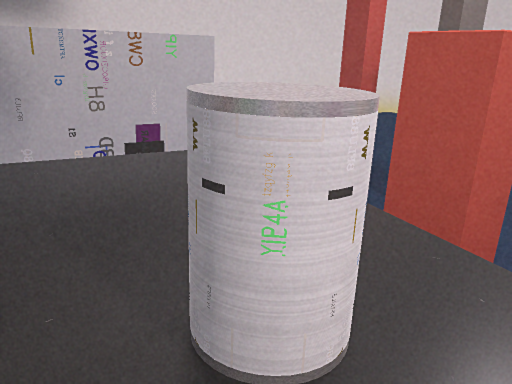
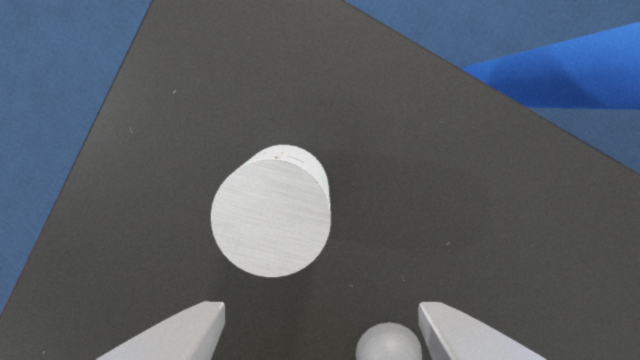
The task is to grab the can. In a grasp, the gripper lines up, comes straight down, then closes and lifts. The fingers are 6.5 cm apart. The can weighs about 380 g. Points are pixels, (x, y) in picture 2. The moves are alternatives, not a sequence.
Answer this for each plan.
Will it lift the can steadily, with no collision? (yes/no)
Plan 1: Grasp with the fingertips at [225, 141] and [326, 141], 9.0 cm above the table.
no
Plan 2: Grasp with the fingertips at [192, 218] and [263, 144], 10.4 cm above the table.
no
